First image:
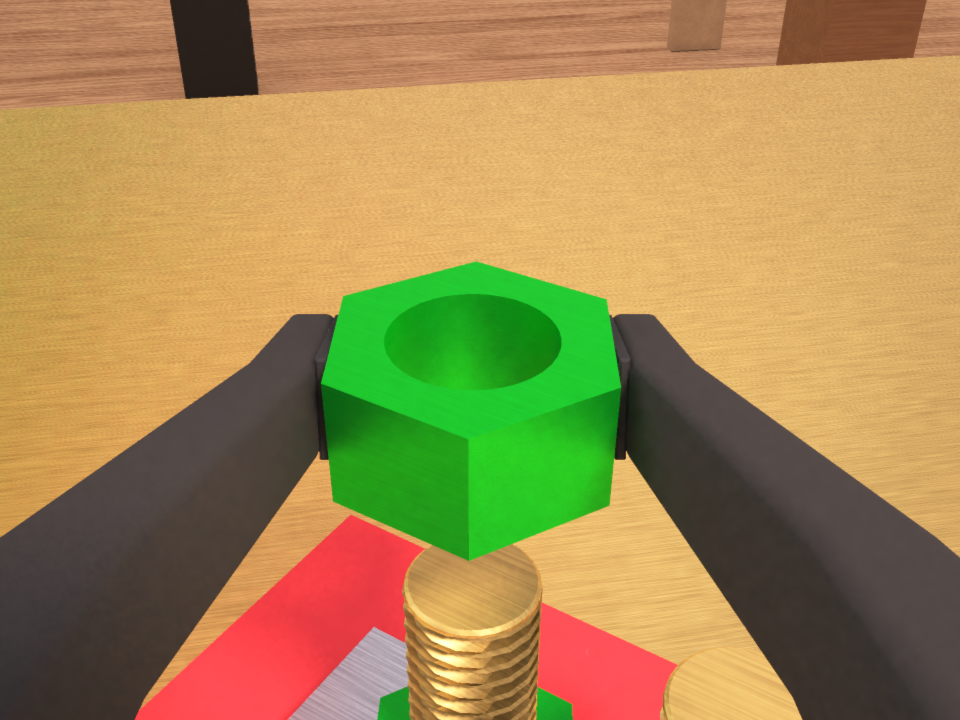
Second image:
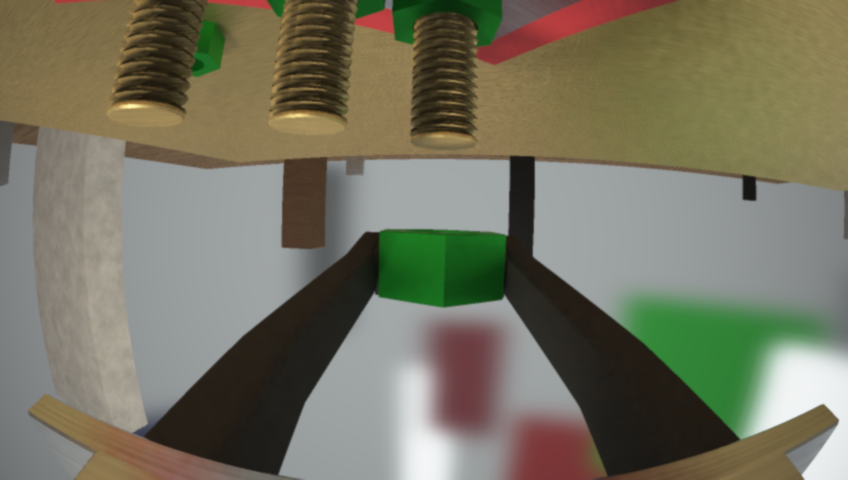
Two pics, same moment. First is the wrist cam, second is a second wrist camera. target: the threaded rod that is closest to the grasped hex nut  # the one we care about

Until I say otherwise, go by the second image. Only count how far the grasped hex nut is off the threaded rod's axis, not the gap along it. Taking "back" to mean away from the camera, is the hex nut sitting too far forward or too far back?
too far forward
